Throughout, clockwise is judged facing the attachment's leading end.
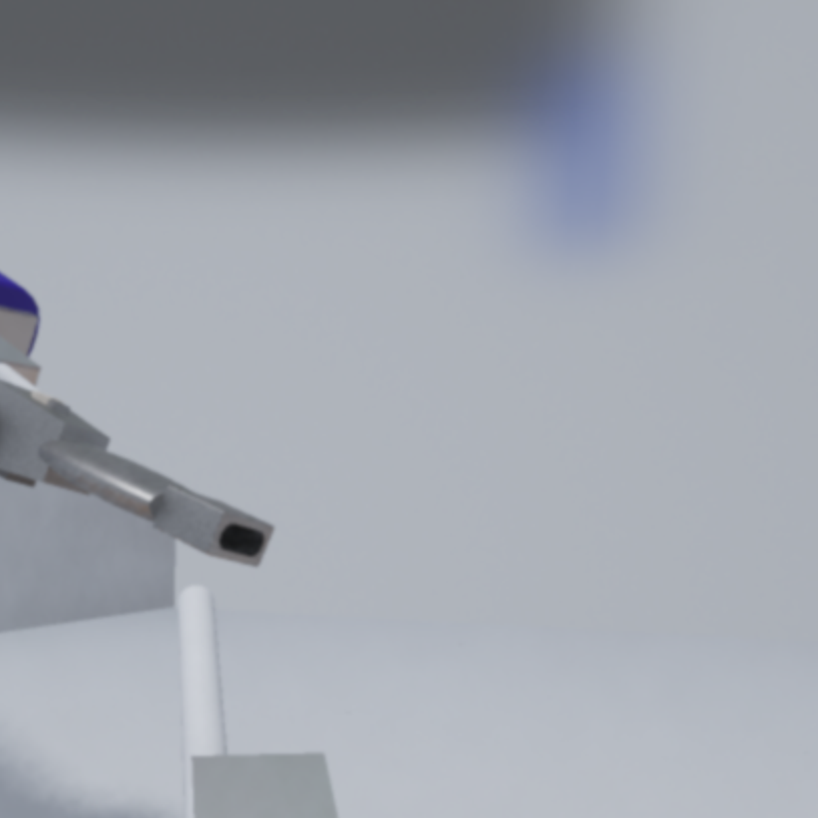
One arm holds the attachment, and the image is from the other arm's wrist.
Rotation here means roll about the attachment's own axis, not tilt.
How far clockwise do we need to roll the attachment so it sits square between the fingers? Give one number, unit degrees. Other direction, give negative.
-9
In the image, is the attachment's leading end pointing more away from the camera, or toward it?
Toward
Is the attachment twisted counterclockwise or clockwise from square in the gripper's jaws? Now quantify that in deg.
Clockwise, 9 degrees
